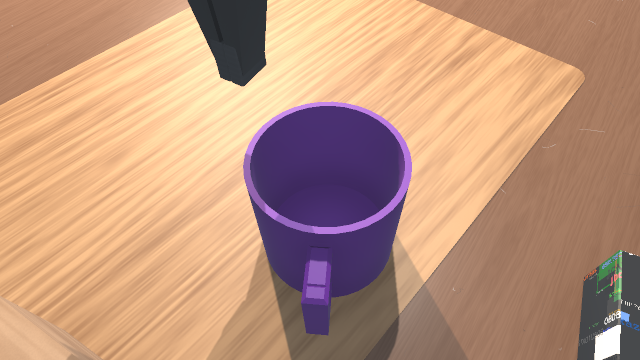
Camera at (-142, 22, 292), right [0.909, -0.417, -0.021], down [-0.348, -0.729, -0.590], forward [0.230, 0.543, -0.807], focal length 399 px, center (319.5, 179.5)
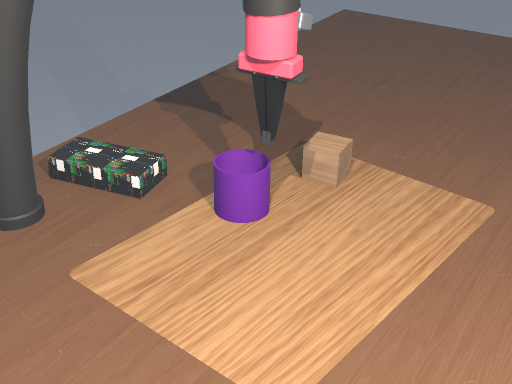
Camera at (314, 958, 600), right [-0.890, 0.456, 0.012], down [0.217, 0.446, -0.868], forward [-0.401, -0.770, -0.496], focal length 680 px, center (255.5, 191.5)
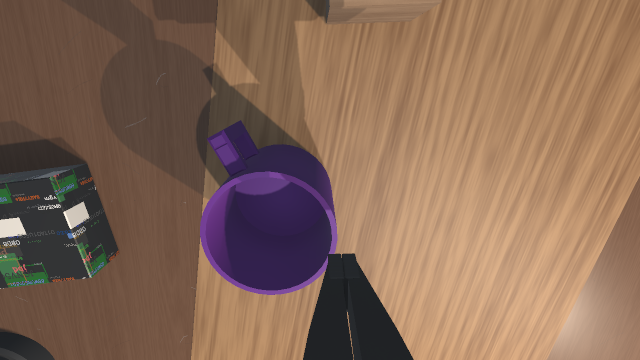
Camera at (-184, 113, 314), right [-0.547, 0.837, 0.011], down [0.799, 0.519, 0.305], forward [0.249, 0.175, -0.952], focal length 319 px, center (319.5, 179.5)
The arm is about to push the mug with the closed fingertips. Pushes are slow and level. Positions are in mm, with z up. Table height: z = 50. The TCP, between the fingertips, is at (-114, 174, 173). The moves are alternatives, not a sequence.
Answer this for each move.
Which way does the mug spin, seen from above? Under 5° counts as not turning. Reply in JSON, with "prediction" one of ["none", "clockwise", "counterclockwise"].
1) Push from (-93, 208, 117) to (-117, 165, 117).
{"prediction": "counterclockwise"}
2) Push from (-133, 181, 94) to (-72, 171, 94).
{"prediction": "clockwise"}
